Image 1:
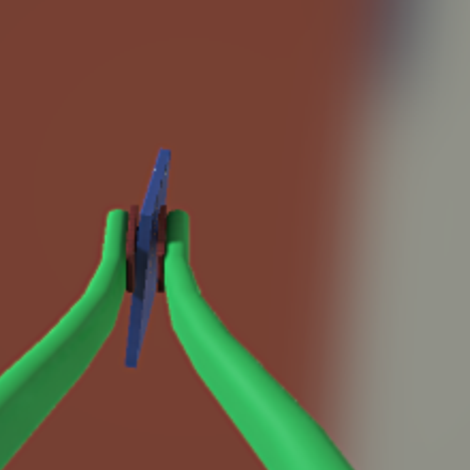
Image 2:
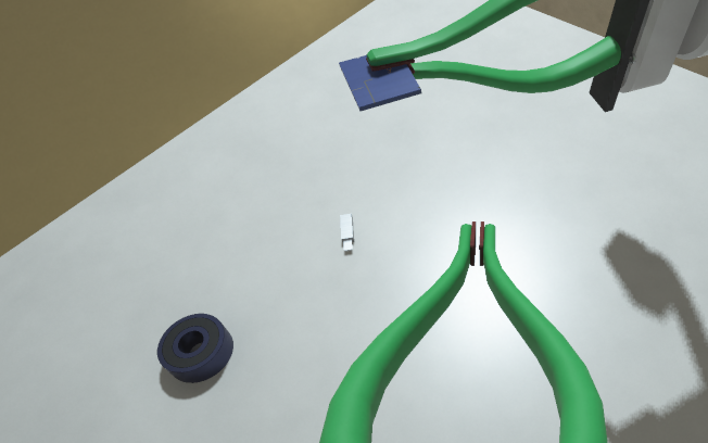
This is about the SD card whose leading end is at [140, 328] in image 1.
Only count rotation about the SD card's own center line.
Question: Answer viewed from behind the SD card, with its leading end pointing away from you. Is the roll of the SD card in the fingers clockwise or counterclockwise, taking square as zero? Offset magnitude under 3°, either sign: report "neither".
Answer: Clockwise
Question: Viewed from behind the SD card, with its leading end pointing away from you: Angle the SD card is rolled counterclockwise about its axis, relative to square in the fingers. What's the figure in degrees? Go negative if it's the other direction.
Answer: -7
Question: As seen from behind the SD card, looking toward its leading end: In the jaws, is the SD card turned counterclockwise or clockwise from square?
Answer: Clockwise
